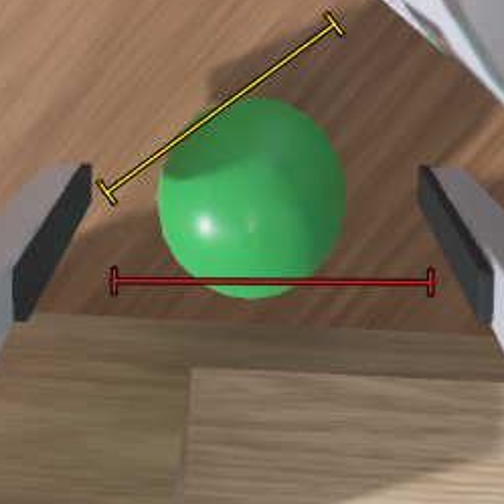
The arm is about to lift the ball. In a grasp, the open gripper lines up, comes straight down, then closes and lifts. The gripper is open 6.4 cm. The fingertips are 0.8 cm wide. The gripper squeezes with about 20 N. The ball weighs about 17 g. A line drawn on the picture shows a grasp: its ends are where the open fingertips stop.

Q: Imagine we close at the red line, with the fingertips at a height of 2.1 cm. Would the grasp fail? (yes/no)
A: yes
